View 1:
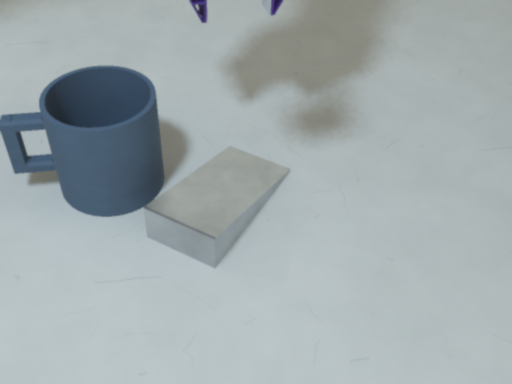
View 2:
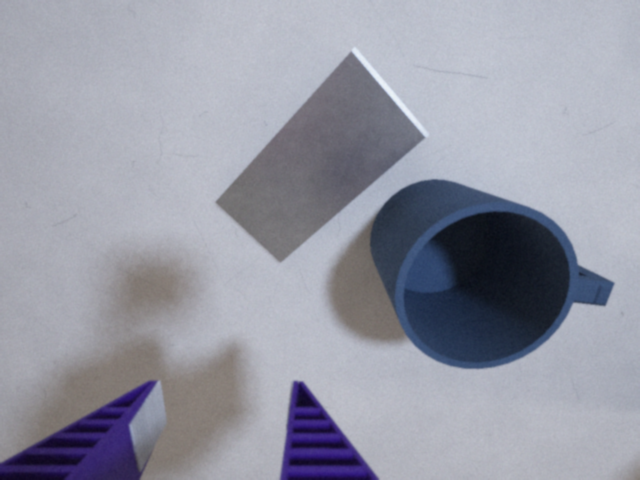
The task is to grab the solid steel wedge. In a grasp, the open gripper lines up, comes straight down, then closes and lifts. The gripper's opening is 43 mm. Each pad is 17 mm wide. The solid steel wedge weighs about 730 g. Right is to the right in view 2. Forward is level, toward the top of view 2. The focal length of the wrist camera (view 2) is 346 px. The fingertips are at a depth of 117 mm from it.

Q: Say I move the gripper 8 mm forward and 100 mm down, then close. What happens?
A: The fingers miss it, and close on air.
